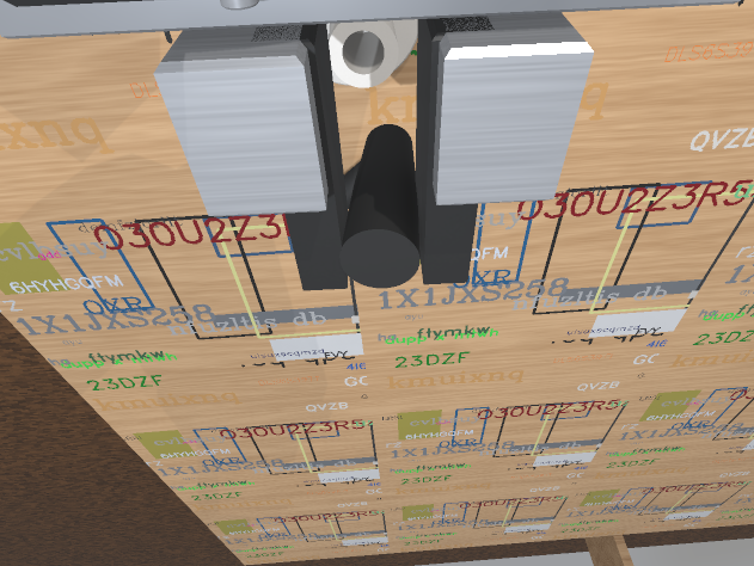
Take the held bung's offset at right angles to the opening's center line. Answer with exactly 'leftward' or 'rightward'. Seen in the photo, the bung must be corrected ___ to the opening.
leftward

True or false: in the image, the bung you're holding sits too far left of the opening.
False

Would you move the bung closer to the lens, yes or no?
No

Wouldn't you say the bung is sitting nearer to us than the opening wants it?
Yes

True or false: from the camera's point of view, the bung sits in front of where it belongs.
True

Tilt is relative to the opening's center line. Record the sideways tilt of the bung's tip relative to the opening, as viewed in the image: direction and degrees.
Right, 6°
